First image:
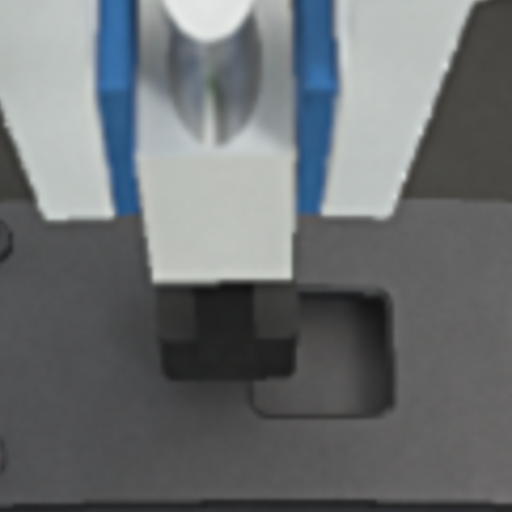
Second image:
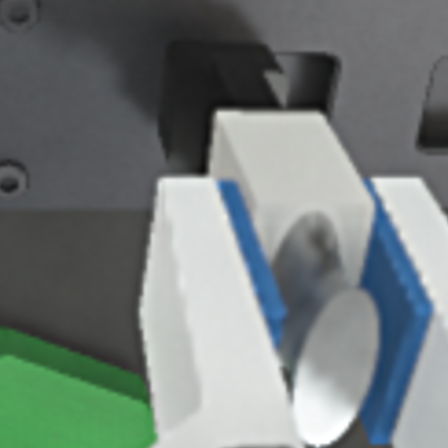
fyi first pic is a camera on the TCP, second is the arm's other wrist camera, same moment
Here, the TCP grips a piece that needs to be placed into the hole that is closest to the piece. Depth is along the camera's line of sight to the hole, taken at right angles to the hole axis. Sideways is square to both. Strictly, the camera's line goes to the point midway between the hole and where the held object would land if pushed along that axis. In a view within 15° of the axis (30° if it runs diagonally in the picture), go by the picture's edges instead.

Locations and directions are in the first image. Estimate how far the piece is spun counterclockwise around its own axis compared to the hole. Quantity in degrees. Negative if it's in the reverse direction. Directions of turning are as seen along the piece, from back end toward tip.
0

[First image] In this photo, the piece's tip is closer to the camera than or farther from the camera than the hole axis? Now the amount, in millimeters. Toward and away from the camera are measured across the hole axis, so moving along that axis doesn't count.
2 mm farther

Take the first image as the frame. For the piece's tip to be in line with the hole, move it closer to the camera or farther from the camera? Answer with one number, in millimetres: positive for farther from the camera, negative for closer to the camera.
-2
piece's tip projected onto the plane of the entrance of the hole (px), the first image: (228, 328)
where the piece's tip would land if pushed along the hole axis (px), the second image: (211, 86)
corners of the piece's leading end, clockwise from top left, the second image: (167, 41), (268, 44), (255, 137), (158, 135)
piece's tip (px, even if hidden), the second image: (212, 90)
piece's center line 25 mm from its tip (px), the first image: (222, 204)
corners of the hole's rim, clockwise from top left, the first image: (252, 289), (386, 291), (390, 413), (254, 412)
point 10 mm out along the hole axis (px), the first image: (327, 315)
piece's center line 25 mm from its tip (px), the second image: (253, 180)
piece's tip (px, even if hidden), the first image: (228, 325)
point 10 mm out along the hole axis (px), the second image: (298, 143)
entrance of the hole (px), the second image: (279, 104)

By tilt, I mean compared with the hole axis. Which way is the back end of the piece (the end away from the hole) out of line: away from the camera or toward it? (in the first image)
Away from the camera

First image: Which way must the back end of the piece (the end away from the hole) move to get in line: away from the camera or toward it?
Toward it
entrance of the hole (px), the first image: (321, 350)

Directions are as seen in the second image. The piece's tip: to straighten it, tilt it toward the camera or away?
Toward, by 6°.

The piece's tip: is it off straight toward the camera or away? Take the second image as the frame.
Away, by 6°.

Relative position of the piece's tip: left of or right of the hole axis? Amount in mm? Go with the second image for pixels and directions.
8 mm left

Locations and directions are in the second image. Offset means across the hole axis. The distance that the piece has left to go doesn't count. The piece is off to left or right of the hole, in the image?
Left
